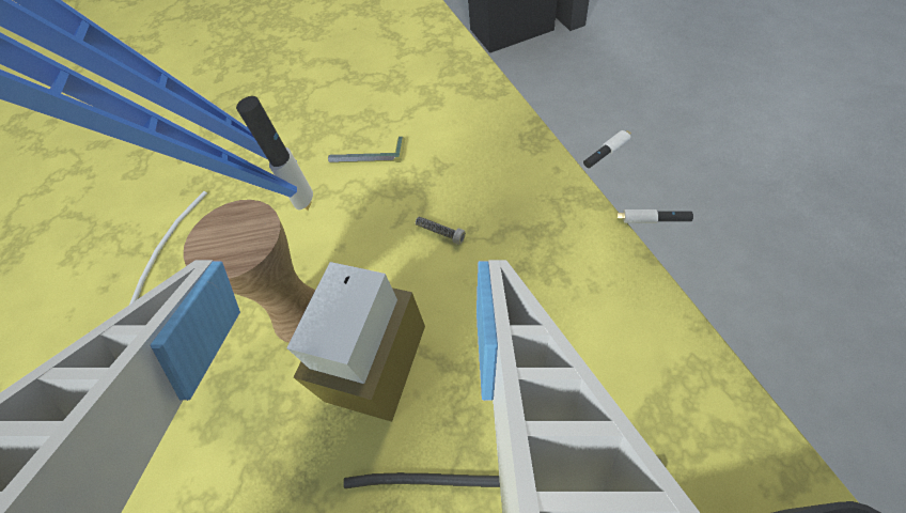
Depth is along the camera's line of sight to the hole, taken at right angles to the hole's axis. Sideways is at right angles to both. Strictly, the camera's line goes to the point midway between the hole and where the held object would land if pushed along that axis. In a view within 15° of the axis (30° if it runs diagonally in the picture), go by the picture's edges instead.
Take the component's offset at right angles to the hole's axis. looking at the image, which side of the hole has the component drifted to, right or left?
right
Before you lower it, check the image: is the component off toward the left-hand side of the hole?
No
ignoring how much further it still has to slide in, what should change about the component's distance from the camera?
make it farther
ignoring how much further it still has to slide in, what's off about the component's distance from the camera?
it's too close
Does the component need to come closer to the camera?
No.
